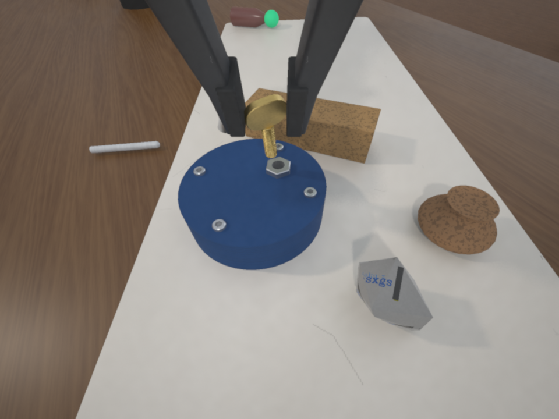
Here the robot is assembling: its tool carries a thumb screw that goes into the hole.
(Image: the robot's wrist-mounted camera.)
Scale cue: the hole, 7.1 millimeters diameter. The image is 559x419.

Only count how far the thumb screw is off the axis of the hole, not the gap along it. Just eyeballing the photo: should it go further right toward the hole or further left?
It should go further right.

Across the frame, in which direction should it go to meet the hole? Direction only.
right

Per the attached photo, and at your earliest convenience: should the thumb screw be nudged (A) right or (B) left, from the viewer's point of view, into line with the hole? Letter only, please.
A

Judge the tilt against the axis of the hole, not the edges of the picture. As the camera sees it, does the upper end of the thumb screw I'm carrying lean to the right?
No

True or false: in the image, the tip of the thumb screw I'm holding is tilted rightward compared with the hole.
True

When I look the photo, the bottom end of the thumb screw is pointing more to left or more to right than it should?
right

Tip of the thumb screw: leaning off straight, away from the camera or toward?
Away

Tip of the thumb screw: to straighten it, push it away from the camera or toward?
Toward

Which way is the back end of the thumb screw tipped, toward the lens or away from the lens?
Toward the lens

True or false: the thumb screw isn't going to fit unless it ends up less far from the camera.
False

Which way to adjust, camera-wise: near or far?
Far.
